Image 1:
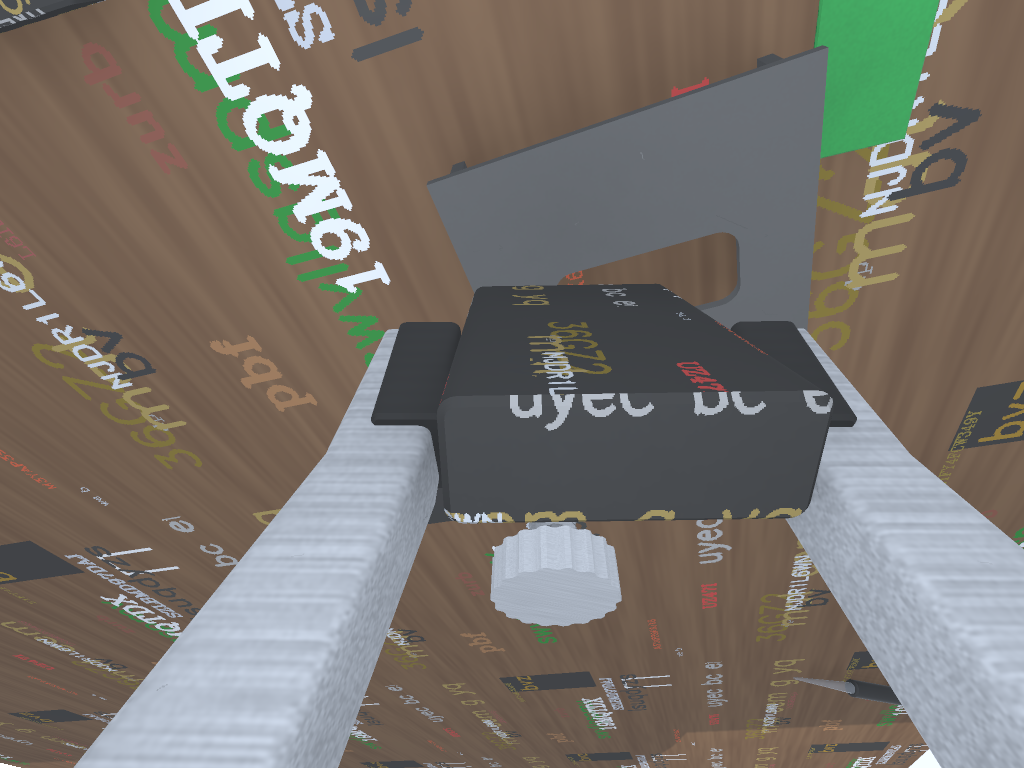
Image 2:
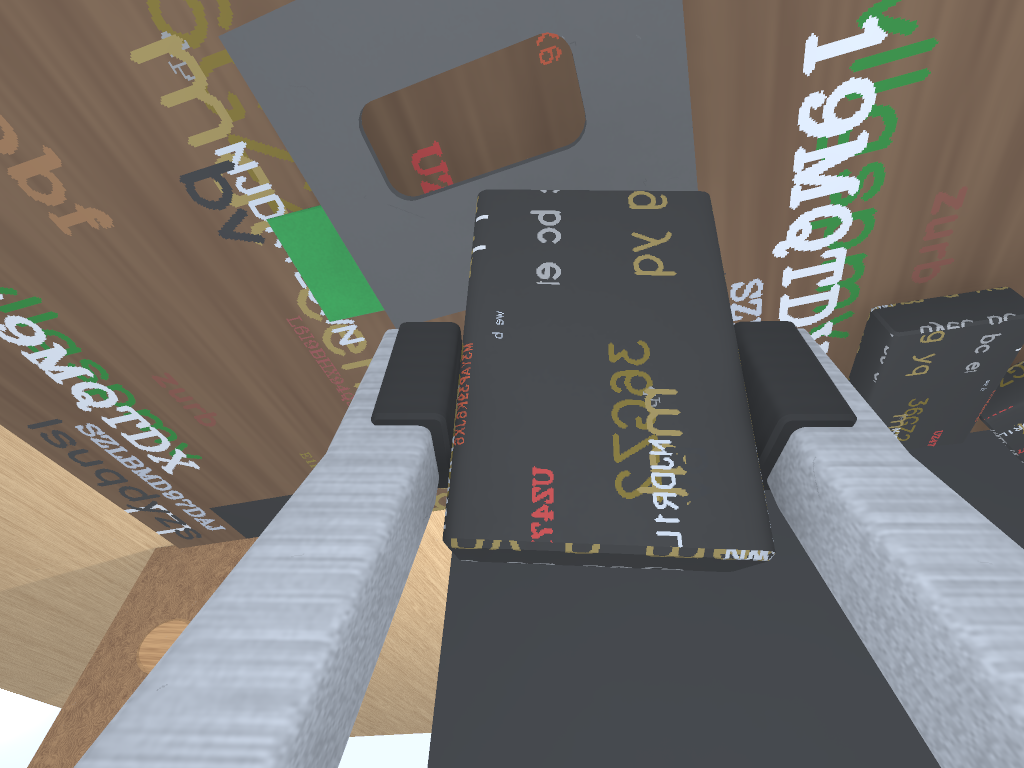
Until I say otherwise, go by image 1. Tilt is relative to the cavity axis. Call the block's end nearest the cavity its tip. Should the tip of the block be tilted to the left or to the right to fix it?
The tip should be tilted to the right.
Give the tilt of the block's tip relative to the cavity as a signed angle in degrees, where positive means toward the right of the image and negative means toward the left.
-7.8°
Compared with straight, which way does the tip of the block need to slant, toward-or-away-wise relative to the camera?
Toward the camera
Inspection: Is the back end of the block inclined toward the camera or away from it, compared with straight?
The back end is inclined 19.2° toward the camera.
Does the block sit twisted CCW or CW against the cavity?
It sits twisted 17.5° CW.
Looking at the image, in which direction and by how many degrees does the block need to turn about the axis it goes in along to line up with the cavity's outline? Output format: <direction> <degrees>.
counterclockwise 17.5
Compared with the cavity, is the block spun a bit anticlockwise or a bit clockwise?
clockwise
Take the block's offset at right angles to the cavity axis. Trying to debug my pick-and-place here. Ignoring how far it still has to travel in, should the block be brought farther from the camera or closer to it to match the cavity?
Farther
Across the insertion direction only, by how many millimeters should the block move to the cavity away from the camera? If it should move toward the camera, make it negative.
+14 mm
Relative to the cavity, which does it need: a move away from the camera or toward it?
away
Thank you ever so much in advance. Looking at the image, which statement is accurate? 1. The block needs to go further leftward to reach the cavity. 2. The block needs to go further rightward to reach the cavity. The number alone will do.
2
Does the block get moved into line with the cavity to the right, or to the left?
right
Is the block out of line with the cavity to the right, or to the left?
left
